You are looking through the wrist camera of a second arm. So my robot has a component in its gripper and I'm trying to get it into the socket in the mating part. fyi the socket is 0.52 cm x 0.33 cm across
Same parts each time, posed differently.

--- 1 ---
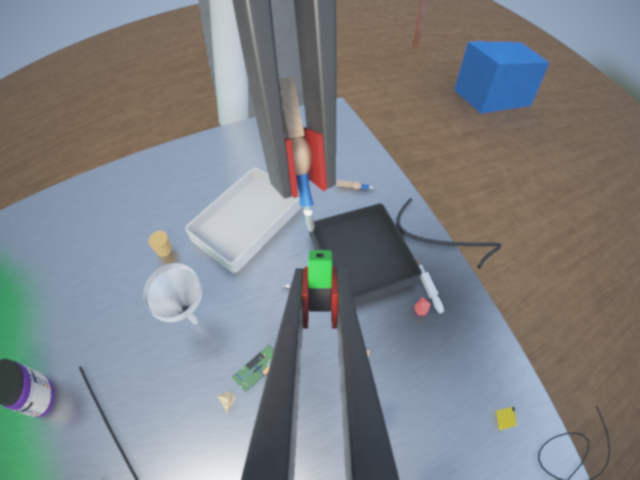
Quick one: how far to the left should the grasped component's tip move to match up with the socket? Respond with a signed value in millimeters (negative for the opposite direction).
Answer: -3.4
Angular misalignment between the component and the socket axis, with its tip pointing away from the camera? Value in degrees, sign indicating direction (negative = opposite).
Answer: -3
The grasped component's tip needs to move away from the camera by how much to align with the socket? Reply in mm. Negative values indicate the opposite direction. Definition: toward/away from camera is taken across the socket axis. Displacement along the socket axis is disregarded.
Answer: -1.8
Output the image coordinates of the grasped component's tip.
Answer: (311, 230)

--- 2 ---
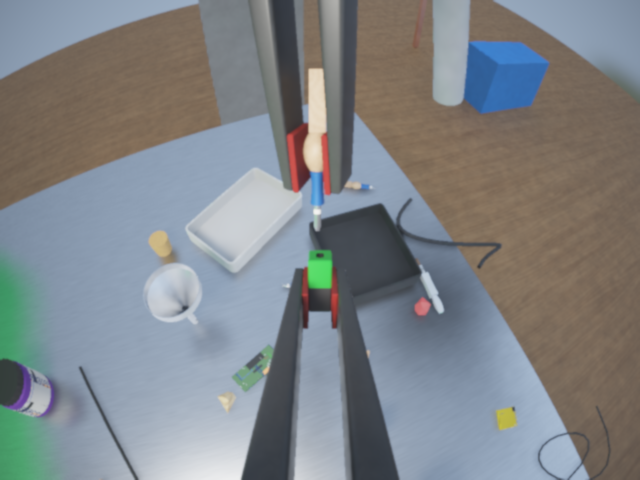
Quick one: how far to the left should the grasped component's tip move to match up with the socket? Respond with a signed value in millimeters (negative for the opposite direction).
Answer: -0.9
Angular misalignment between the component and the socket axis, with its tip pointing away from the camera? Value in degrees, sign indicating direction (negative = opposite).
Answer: 0
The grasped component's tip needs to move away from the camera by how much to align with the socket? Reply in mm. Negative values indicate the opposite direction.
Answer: 2.6
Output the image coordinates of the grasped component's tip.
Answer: (317, 230)

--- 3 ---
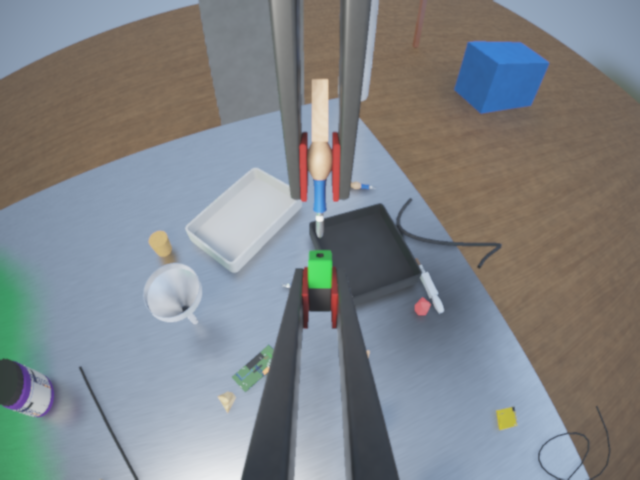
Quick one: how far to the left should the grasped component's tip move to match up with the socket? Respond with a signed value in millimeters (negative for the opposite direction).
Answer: 0.0
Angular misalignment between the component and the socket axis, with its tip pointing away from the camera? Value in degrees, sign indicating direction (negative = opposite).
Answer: 0
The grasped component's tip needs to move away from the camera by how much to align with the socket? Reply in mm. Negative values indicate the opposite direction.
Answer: 0.0
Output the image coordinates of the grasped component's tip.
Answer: (319, 236)

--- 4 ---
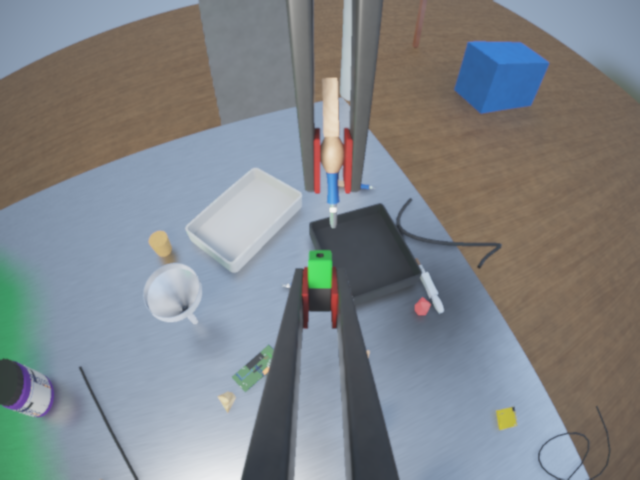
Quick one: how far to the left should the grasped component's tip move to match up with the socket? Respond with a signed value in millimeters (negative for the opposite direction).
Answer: 5.6
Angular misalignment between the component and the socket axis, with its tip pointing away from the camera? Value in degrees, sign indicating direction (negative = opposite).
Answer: -1
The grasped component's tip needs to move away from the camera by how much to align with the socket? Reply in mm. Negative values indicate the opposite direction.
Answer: -7.8
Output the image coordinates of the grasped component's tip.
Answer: (333, 227)

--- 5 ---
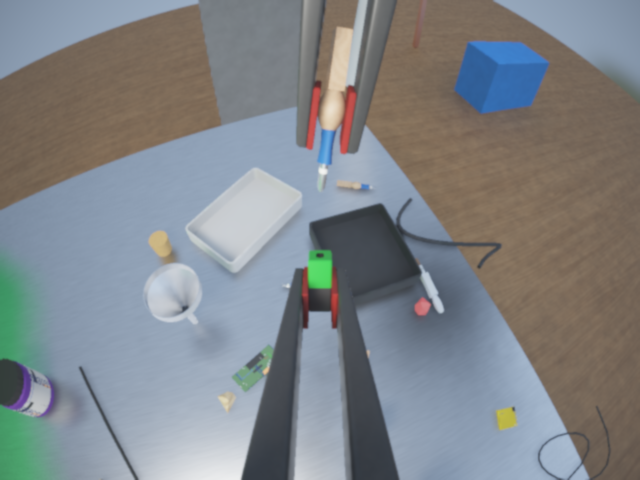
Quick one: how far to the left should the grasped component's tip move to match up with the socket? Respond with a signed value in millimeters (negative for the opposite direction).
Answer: 0.2
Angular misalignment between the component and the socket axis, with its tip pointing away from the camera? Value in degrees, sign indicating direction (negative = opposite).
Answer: 1
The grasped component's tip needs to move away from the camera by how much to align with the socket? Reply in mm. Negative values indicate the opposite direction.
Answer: 2.6
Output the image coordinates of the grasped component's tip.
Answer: (320, 191)

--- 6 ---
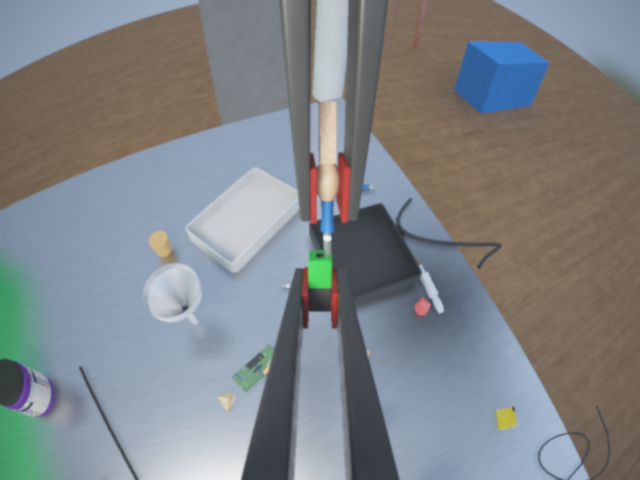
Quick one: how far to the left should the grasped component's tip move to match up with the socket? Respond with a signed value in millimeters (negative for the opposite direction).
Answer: 3.1
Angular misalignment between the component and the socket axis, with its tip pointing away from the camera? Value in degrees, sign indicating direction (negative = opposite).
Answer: 1
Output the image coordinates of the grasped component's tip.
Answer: (327, 254)

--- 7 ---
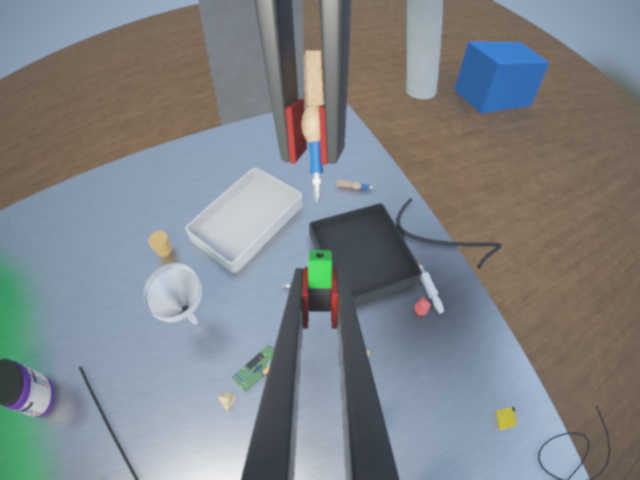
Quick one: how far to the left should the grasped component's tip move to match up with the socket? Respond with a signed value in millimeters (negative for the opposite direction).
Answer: -0.9
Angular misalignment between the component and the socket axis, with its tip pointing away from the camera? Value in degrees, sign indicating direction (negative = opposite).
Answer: -11
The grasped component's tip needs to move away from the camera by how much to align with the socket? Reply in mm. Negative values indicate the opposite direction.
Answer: -3.1
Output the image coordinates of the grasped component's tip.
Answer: (317, 201)

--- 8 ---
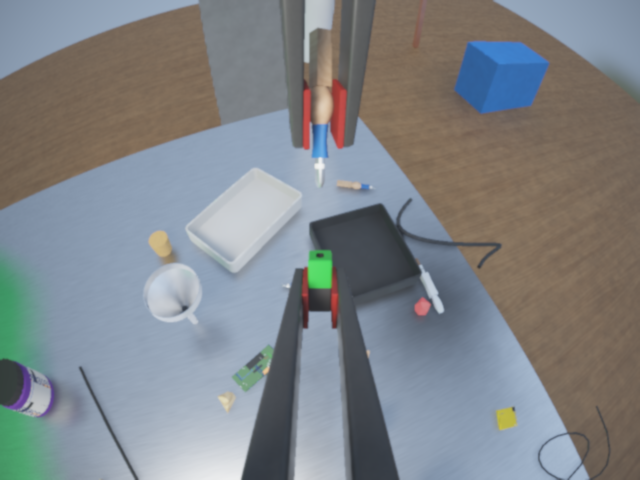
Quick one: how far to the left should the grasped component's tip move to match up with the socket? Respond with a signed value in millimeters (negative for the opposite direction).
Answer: -0.1
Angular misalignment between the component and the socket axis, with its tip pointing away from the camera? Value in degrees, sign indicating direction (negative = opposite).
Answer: -7
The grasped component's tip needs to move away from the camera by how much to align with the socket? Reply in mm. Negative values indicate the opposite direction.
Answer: 1.8
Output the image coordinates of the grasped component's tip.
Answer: (319, 187)
